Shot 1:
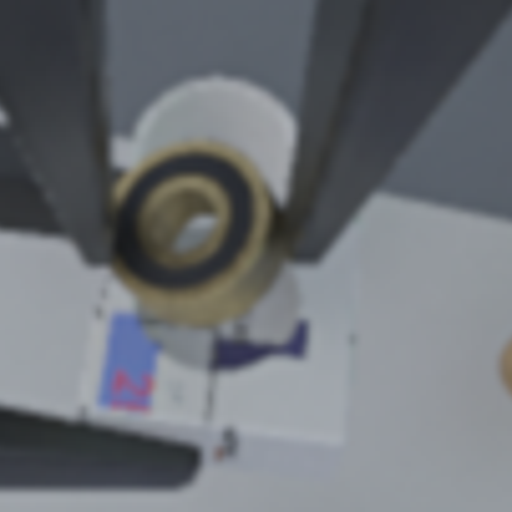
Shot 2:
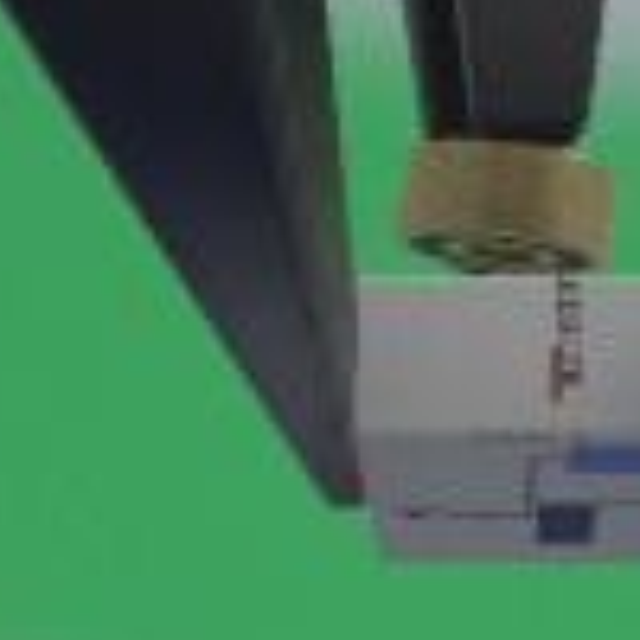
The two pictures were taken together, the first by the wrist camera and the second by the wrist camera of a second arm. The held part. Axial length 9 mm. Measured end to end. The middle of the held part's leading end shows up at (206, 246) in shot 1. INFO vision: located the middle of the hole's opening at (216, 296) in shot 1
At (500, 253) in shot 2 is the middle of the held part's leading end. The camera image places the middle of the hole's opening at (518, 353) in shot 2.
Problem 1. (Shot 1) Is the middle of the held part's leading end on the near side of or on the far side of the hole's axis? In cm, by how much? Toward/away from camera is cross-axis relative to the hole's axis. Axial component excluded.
far side, 0.19 cm

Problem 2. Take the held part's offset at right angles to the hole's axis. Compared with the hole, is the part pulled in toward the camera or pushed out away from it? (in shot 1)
Pushed out

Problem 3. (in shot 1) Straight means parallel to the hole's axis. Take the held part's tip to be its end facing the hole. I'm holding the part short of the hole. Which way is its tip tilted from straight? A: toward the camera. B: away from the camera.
B

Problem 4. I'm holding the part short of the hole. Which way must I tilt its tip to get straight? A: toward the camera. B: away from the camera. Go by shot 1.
A
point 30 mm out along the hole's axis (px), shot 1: (228, 187)
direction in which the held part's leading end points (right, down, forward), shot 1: [0.40, 0.33, 0.85]
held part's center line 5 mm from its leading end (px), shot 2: (506, 207)
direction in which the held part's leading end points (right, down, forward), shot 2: [-0.12, 0.99, 0.03]
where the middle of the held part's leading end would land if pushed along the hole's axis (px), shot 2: (501, 343)
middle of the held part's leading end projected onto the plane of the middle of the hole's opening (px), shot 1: (202, 283)
